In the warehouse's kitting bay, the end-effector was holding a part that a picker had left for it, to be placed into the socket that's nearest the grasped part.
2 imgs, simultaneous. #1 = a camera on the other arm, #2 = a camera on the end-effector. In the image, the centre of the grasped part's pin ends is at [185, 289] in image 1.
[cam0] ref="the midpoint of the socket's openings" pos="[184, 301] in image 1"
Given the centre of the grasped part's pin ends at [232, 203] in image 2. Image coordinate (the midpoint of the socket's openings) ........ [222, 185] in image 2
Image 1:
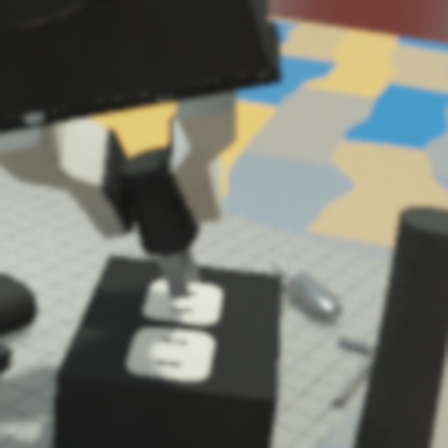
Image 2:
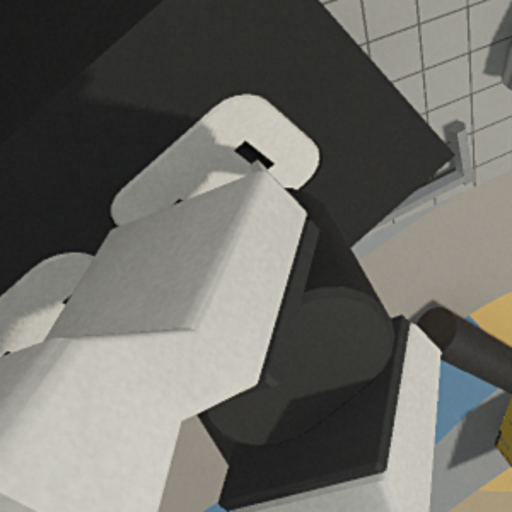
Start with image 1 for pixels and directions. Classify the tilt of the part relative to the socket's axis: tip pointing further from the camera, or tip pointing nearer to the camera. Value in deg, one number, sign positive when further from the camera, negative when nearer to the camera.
-1

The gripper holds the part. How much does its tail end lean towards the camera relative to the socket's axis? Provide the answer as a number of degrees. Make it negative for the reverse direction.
-1

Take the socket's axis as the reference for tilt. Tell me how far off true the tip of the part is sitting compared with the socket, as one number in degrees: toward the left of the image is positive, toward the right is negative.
-19°

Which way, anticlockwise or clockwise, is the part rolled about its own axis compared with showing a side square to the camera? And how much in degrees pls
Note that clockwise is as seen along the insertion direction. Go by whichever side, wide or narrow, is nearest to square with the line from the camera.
Can't tell exactly from this view: probably between 41° clockwise and 7° clockwise. A closer look or another angle would help.
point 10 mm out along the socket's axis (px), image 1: [186, 271]
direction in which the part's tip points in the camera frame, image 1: [0.21, 0.90, 0.38]
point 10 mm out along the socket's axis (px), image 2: [251, 228]
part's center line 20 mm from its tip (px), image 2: [260, 272]
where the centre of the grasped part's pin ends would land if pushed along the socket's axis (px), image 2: [221, 187]
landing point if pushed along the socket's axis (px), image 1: [183, 301]
